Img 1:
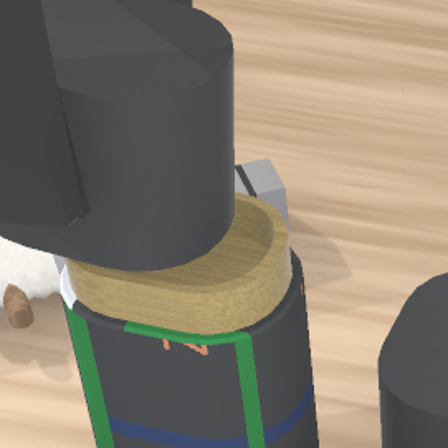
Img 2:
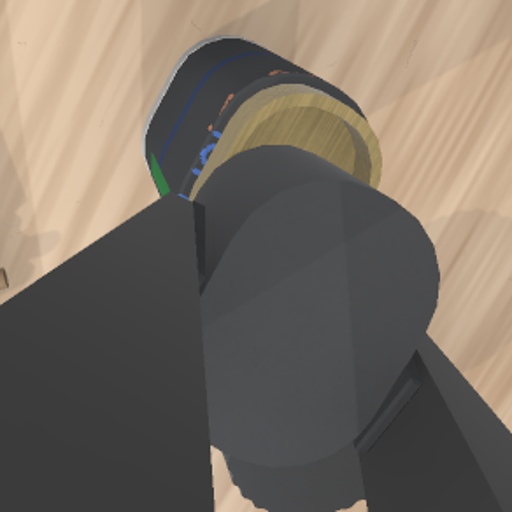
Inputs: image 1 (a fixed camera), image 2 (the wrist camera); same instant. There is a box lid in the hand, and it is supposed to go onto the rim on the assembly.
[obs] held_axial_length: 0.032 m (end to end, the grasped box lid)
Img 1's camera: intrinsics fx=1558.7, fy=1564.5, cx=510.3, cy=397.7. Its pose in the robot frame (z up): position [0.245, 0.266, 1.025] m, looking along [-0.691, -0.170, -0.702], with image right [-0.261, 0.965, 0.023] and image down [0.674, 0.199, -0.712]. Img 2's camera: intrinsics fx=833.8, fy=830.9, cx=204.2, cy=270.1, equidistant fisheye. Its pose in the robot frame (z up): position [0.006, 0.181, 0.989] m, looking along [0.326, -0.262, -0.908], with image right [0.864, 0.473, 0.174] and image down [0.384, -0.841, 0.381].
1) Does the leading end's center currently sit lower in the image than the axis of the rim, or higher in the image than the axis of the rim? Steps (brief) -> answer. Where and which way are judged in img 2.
Leading end at (261, 265), rim at (289, 200)
Gap along the axis ≈ 3.2 mm
Pushed straight on, it lands at (256, 258)
Its miss has a component of 56.2 px toward the bottom of the picture
Scale that way ≈ 5.46 px/mm
Offset = 56.2 / 5.46 = 10.3 mm
Answer: Lower
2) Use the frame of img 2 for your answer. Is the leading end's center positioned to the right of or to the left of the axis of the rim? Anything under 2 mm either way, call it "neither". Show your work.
Leading end at (261, 265), rim at (289, 200)
Gap along the axis ≈ 3.2 mm
Pushed straight on, it lands at (256, 258)
Its miss has a component of 31.2 px left
Scale that way ≈ 5.65 px/mm
Offset = 31.2 / 5.65 = 5.5 mm
Answer: Left
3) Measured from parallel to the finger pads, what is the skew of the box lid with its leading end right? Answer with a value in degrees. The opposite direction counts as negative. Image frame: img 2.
-3
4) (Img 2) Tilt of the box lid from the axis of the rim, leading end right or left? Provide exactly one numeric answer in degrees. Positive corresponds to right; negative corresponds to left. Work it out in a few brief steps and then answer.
Leading end at (261, 265)
30 mm back along its center line: (305, 327)
If it were straight, that would be at (311, 346)
The difference has a component of 6.6 px left
At about 7.0 px/mm, that's 6.6 / 7.0 = 0.9 mm
Its back end leans asin(0.9 / 30) = 2° that way, so its leading end points right
Answer: 2
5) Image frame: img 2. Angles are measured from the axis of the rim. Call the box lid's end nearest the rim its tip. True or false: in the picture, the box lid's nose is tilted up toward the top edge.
False
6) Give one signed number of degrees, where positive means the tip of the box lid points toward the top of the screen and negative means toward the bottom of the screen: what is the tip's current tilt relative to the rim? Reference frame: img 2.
-6
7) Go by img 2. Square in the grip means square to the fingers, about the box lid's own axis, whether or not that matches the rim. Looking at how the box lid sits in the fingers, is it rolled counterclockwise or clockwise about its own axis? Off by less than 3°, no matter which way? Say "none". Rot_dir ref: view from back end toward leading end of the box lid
none
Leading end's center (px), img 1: (108, 206)
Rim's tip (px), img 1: (175, 233)
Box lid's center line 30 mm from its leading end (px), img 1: (96, 46)
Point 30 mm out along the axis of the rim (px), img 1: (150, 80)
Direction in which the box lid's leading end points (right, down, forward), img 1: [-0.11, 0.74, 0.66]
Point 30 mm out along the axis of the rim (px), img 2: (347, 266)
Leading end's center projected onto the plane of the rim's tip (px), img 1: (111, 221)
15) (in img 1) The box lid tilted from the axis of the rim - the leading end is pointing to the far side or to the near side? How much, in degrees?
Near side, 2°
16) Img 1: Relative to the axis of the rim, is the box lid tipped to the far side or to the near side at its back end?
Far side
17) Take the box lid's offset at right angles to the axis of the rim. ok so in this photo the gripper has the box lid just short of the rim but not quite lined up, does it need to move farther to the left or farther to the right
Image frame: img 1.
farther to the right
